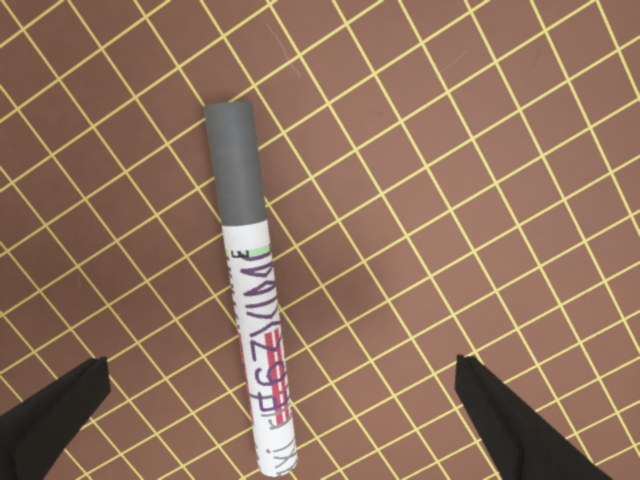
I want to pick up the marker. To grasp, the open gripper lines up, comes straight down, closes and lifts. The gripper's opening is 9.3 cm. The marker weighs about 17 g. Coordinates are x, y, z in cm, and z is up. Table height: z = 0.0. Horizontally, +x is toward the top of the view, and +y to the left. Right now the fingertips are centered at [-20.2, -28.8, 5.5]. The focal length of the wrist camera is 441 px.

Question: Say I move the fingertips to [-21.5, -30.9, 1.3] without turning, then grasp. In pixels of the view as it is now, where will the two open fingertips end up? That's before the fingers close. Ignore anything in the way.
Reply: [222, 344] and [474, 343]

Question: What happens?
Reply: It slips out of the fingers as they lift.

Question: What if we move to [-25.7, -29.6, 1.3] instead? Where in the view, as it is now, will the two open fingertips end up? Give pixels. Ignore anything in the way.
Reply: [194, 444] and [433, 442]
